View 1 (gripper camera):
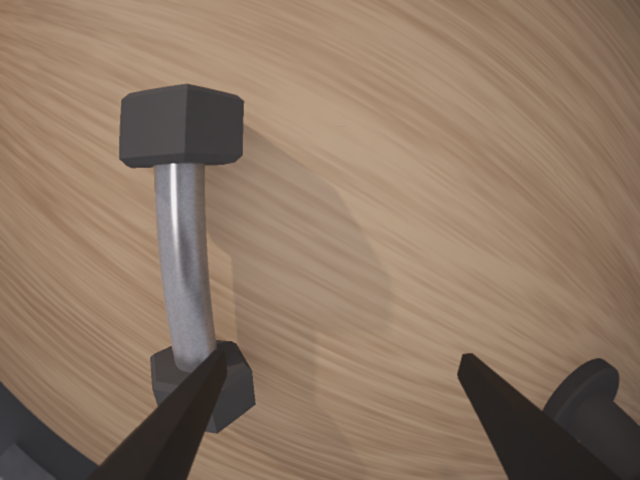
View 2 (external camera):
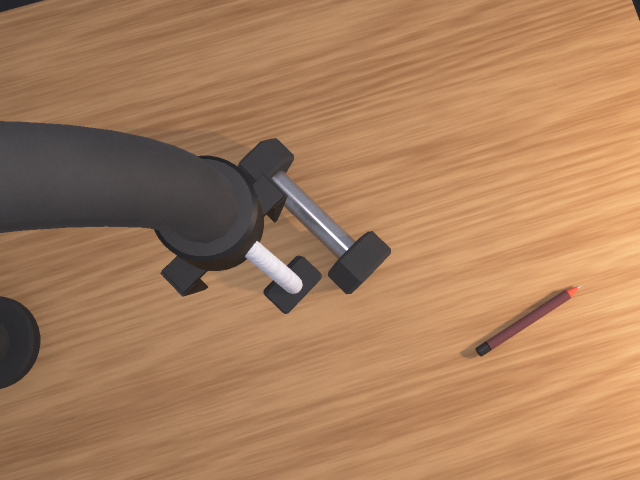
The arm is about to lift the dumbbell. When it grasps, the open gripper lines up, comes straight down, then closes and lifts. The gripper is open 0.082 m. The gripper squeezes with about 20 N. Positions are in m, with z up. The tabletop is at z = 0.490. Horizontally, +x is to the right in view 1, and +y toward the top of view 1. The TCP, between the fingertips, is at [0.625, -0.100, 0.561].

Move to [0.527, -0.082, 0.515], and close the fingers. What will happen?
It's held firmly, and lifts cleanly.

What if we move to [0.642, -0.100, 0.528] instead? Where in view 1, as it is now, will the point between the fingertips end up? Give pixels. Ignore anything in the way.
[379, 323]

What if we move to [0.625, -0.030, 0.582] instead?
[360, 141]

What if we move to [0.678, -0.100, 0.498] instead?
[434, 296]

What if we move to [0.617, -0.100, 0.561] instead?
[322, 369]

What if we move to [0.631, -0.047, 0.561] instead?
[372, 206]

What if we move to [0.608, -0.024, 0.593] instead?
[269, 97]

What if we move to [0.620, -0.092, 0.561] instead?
[329, 349]
